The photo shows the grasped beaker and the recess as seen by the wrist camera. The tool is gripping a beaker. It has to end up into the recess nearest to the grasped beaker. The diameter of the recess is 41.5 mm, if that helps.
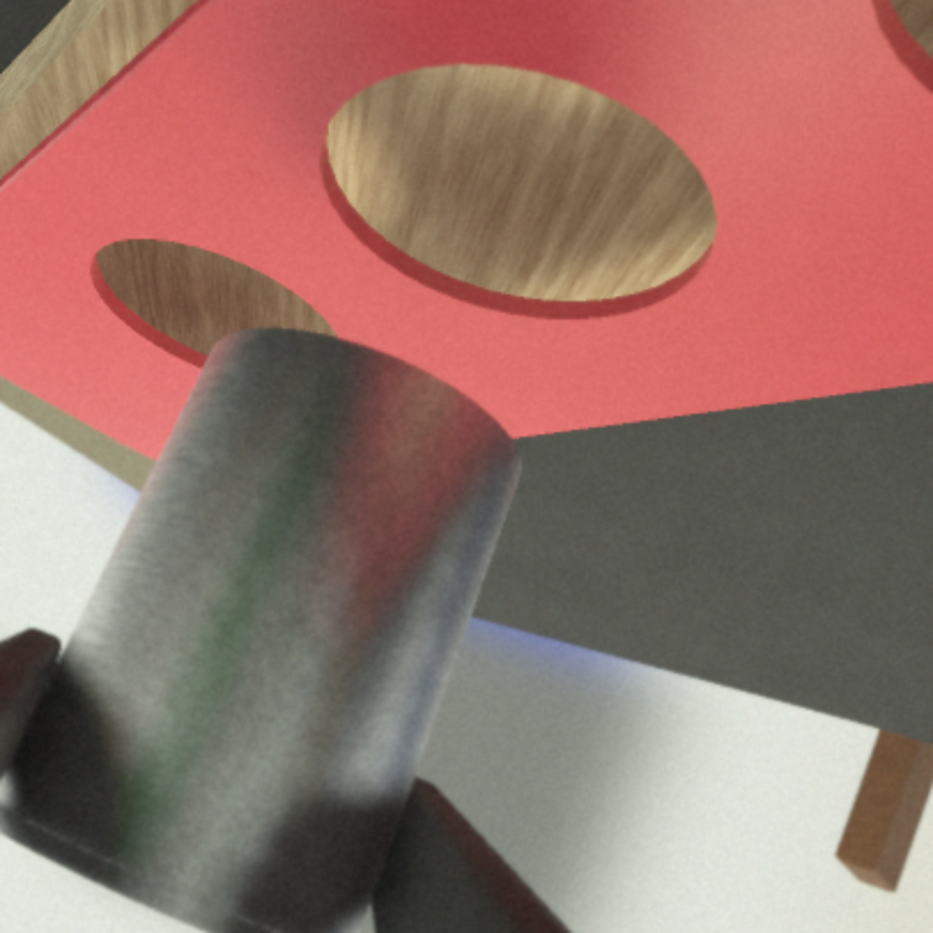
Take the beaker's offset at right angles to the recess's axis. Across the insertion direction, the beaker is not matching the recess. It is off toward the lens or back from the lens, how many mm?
Back from the lens, 5.5 mm.

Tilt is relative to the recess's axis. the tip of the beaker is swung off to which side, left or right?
right

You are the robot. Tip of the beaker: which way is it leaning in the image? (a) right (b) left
a

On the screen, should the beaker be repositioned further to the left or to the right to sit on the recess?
It should be repositioned further to the right.

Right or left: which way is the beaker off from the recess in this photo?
It's off to the left.

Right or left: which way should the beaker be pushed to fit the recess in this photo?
It should be pushed to the right.
